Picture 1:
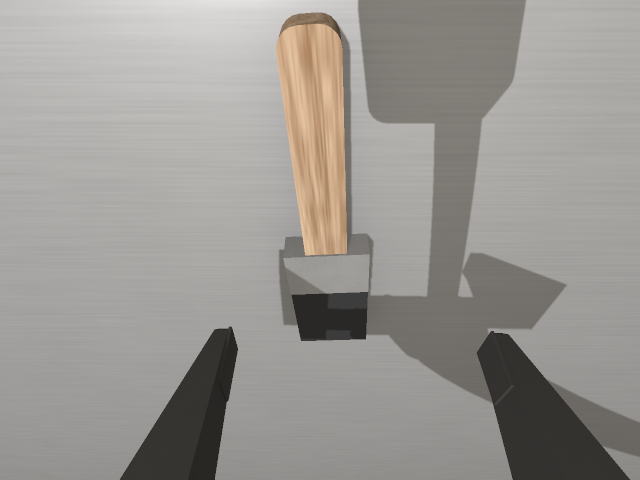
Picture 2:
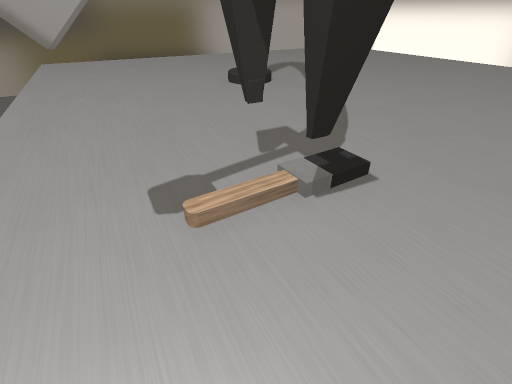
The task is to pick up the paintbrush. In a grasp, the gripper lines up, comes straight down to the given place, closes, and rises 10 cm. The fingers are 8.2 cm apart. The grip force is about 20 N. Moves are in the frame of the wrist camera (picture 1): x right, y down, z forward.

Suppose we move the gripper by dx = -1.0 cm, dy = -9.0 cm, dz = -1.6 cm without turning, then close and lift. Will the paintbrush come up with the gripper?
Yes

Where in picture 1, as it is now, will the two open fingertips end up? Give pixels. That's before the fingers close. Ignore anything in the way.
[186, 36] and [472, 43]
